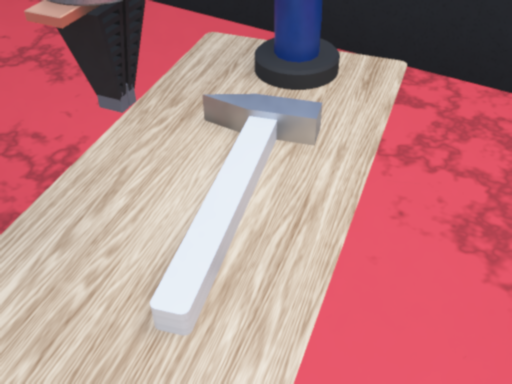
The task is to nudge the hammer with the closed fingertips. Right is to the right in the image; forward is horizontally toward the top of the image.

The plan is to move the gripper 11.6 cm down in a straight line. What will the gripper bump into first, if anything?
The table
